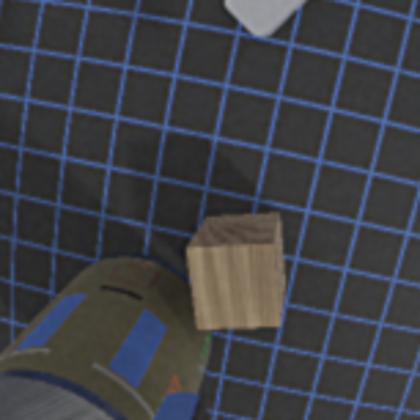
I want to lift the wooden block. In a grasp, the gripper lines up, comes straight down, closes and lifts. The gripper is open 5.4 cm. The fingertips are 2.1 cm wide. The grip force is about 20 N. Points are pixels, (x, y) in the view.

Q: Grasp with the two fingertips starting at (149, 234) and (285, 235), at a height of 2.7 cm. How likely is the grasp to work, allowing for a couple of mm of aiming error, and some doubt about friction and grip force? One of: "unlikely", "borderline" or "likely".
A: likely
